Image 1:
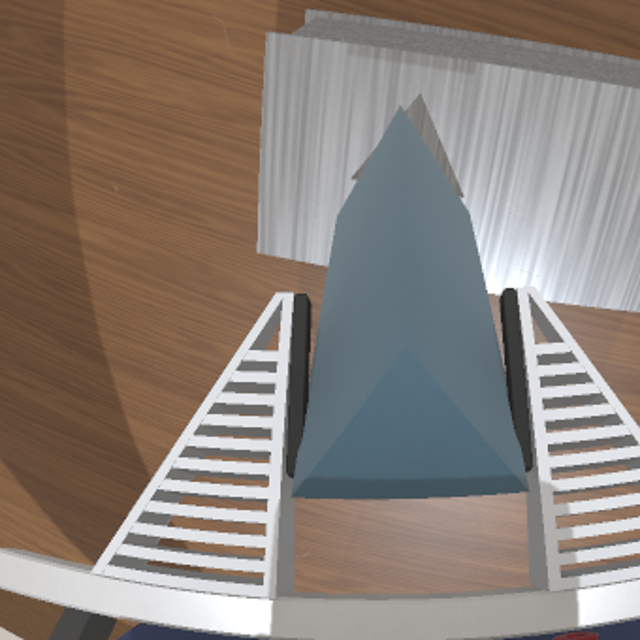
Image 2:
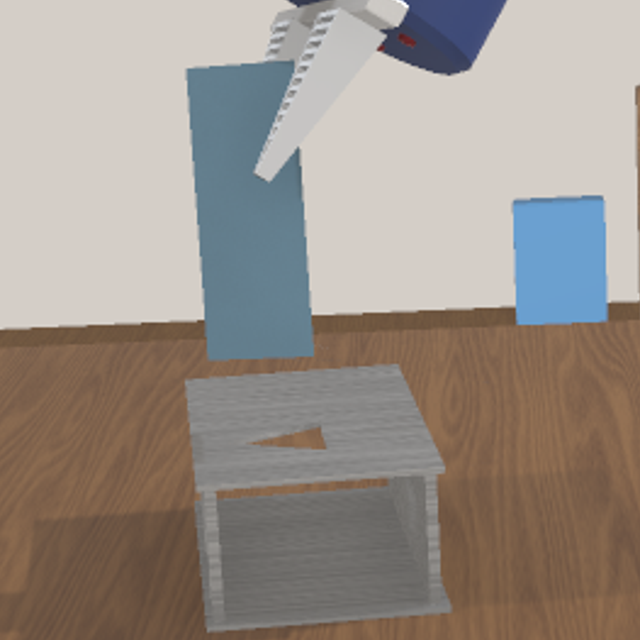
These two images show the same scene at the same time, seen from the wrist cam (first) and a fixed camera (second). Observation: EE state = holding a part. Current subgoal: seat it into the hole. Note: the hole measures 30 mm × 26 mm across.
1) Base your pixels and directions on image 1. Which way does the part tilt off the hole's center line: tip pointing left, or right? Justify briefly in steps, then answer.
Tip at (402, 180)
50 mm back along its center line: (406, 322)
If it were straight, that would be at (362, 316)
The difference has a component of 43.4 px right
At about 6.81 px/mm, that's 43.4 / 6.81 = 6.4 mm
Its back end leans asin(6.4 / 50) = 7° that way, so its tip points left
=> left
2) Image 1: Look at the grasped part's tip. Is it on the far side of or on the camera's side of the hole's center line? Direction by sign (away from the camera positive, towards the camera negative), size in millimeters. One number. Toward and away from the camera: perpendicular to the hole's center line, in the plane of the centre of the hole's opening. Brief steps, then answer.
Image 1: tip at (402, 180), hole at (411, 157)
Image 2: tip at (271, 354), hole at (291, 437)
Let g be the gap along the axis, d the offset away from image 1's camera, and s the offset to the right in image 1
s ≈ -0.6 mm
In image 1 it looks 5.2 mm out along the axis: 0.39 g + 0.92 d = 5.2
In image 2 it looks 22.4 mm out along the axis: 0.97 g - 0.02 d + 0.26 s = 22.4
Solving: g = 23.2 mm, d = -4.2 mm
=> -4.2
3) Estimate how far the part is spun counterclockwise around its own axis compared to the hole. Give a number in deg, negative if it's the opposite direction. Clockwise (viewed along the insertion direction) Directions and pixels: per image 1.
8
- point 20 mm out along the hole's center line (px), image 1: (402, 190)
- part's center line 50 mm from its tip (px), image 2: (257, 164)
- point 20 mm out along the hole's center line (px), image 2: (287, 365)
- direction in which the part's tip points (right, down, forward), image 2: [0.07, 0.98, 0.17]
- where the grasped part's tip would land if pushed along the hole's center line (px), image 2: (276, 439)
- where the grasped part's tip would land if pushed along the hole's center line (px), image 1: (413, 142)
